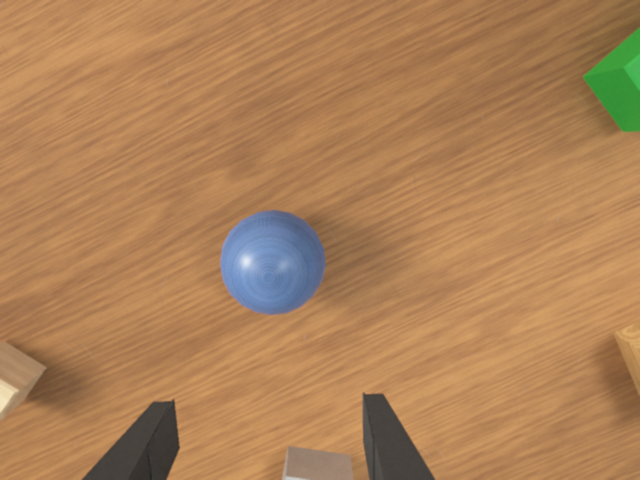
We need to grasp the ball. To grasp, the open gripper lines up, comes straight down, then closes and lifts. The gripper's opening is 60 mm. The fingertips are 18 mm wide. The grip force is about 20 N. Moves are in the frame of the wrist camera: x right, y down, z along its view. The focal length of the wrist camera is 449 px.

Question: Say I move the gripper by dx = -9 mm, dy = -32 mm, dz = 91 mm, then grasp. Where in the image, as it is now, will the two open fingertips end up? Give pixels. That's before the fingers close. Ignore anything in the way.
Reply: (215, 293) and (329, 289)

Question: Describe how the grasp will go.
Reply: It's held firmly, and lifts cleanly.

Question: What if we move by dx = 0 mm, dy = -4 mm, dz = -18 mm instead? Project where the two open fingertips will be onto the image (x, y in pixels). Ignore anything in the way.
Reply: (156, 437) and (368, 430)

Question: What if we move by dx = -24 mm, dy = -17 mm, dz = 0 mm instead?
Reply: (102, 372) and (288, 366)

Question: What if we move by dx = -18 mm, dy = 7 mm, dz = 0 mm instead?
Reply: (122, 446) and (307, 439)

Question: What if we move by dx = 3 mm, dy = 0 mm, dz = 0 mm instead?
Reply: (187, 423) and (373, 417)

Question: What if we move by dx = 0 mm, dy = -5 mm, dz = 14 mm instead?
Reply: (190, 394) and (358, 387)

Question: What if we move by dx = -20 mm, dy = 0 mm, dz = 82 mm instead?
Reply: (189, 357) and (307, 353)
